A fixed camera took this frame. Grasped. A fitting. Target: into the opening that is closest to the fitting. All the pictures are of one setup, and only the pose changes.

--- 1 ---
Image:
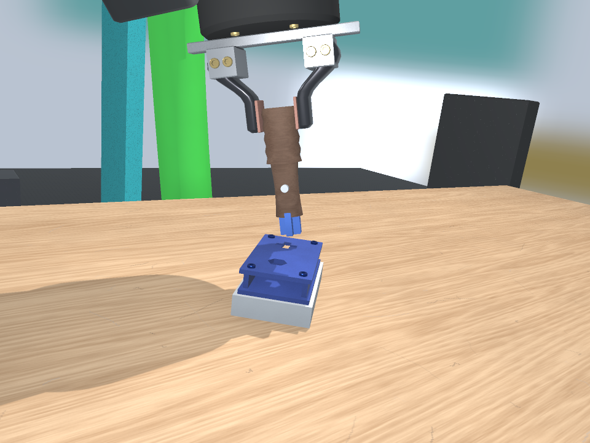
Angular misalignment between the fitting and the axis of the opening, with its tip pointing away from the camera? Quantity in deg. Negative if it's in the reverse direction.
-2
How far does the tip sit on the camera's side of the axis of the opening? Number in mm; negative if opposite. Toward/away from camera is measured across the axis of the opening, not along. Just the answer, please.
0
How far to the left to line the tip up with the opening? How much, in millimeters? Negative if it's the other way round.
2
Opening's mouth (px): [286, 244]
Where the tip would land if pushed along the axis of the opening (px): [290, 245]

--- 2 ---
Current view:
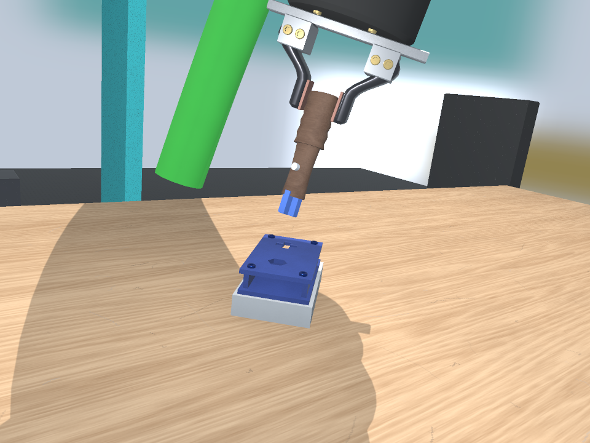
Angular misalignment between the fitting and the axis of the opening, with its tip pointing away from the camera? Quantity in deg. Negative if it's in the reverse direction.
-11
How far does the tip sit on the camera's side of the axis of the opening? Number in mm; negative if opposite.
-4
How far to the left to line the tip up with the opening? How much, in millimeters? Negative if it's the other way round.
-2
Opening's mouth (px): [286, 244]
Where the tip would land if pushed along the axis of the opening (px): [284, 242]

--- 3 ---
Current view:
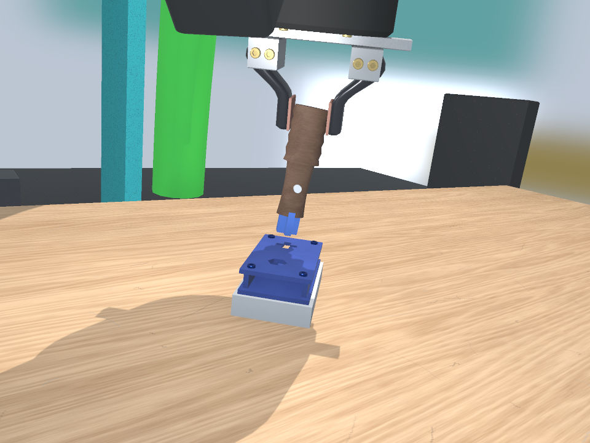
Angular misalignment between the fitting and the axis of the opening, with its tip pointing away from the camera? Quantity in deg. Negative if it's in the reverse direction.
1
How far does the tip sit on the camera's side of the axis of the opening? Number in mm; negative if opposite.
2
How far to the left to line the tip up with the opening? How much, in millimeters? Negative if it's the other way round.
-1
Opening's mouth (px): [286, 244]
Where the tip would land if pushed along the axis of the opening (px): [284, 245]
